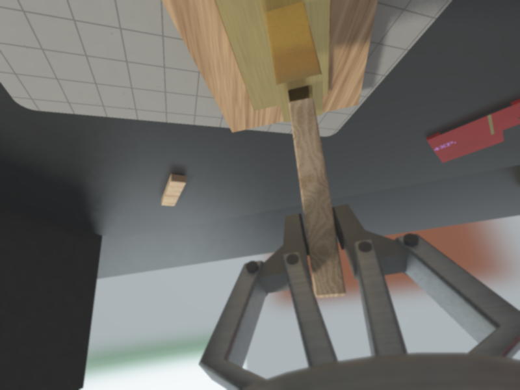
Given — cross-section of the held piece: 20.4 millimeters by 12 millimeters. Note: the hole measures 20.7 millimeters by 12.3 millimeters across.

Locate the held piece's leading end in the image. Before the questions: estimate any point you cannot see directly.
(301,110)

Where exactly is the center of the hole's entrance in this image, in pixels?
(301,101)

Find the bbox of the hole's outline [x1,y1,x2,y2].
[287, 84, 313, 115]

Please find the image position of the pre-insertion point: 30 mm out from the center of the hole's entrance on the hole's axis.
(310,148)

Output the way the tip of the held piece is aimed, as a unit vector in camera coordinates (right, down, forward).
[-0.09, -0.96, 0.28]

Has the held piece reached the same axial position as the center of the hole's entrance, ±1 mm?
No

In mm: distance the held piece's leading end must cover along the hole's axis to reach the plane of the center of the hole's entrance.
8.6 mm

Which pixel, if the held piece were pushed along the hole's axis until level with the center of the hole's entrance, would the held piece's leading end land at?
(299,97)

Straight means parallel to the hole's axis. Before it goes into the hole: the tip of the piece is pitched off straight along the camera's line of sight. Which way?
Toward the lens

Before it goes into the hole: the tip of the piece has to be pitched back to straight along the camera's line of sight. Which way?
Away from the lens

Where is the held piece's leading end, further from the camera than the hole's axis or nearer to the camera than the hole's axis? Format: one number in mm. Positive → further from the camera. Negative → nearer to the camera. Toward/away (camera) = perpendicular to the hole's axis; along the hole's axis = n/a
-3.4

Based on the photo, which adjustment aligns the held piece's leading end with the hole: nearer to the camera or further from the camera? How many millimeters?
3.4 mm further

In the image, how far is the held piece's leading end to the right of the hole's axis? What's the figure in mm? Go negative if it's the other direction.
-0.6

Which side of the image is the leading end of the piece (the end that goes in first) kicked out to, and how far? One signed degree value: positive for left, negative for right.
-2°

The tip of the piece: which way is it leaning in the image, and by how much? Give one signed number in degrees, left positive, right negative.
-2°
